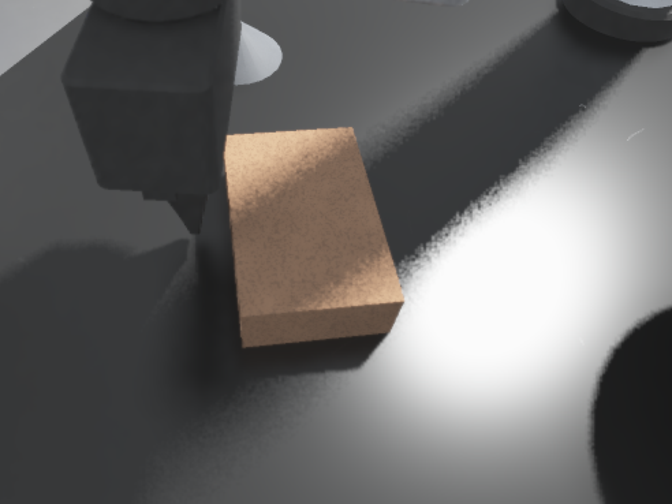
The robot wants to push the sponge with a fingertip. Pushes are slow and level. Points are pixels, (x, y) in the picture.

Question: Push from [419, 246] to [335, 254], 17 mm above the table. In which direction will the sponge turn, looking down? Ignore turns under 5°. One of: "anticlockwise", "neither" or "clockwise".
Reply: clockwise
